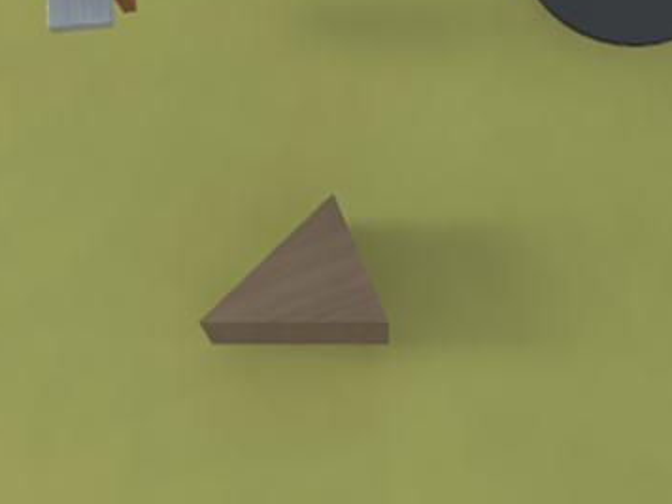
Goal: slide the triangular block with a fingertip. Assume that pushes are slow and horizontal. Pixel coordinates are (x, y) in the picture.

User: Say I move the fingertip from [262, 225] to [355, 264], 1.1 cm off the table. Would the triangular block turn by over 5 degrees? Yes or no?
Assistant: Yes
